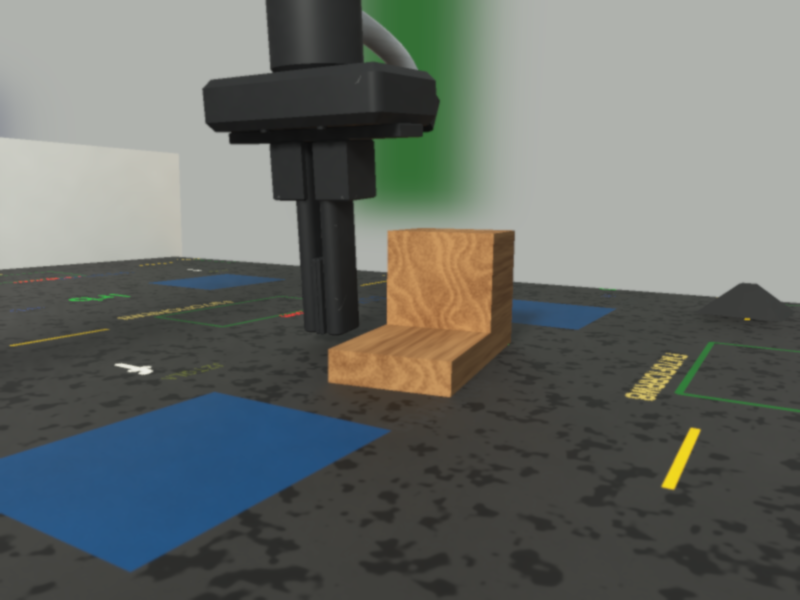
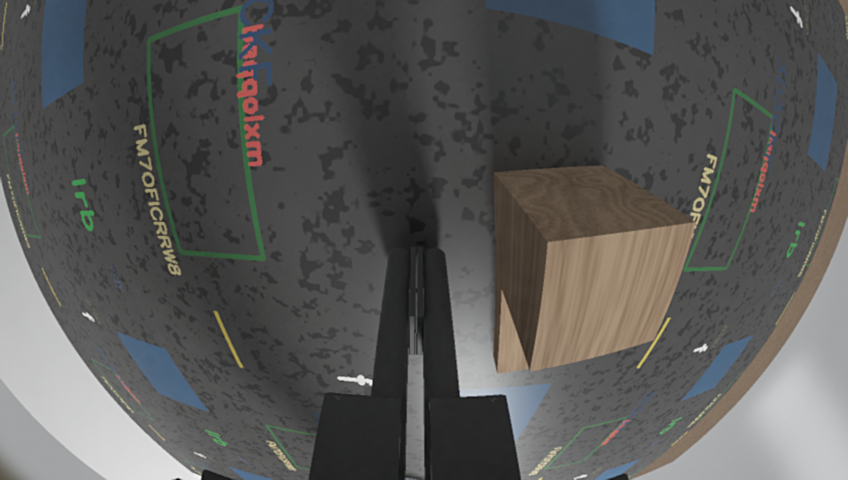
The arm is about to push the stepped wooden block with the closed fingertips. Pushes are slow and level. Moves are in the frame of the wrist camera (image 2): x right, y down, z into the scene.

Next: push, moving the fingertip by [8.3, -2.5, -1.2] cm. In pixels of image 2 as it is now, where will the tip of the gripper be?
[600, 212]

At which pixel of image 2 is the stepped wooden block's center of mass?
[568, 273]

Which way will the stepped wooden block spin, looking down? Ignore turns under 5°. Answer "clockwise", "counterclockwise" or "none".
clockwise
